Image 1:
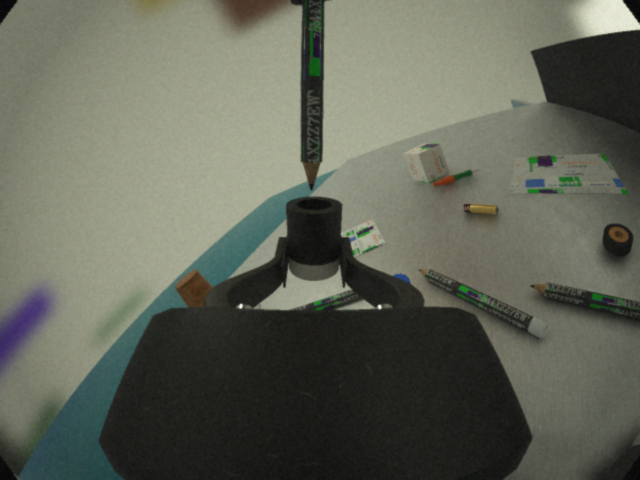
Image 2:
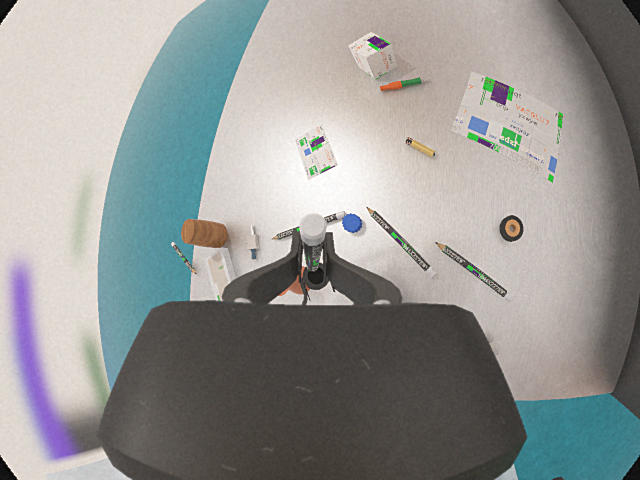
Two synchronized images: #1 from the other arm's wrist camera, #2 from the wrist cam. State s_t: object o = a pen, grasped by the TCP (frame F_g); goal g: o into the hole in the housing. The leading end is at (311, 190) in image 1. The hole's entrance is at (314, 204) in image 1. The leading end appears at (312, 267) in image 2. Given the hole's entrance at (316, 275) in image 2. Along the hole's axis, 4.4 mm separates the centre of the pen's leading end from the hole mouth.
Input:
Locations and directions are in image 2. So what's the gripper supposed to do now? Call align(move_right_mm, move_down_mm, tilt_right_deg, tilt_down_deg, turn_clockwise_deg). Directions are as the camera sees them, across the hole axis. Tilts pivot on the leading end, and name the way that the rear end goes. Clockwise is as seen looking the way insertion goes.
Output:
align(3.6, 6.8, 0, 0, 0)
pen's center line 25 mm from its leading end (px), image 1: (311, 136)
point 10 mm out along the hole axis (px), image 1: (314, 182)
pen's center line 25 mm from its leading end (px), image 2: (312, 263)
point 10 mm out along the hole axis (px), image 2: (316, 274)
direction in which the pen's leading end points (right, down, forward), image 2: [-0.03, 0.23, 0.97]
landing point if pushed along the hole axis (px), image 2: (312, 268)
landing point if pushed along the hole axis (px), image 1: (311, 199)
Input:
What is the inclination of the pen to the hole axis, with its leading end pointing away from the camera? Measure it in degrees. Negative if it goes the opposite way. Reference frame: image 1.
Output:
0
